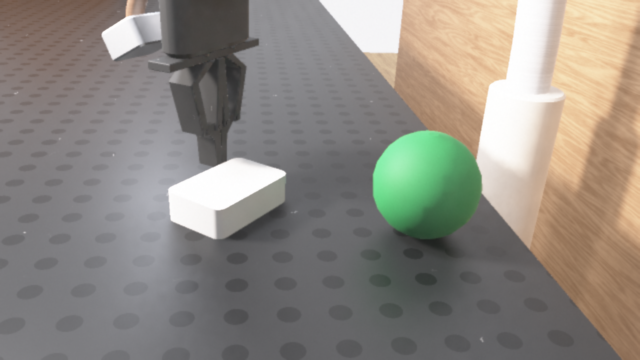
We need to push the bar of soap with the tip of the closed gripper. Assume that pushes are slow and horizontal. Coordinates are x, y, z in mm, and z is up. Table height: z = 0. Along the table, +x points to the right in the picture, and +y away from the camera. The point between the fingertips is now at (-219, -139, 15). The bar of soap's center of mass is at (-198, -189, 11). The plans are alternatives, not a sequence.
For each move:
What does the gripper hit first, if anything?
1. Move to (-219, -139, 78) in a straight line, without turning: Nothing
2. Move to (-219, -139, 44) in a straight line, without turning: Nothing
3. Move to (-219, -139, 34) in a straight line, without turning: Nothing
